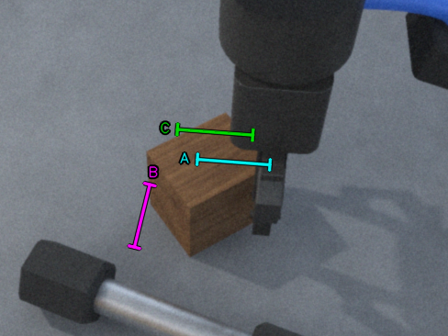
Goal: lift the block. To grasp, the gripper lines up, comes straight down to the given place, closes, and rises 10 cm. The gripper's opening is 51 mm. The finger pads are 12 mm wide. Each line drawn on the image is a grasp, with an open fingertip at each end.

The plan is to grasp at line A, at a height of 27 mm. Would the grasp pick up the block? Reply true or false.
false
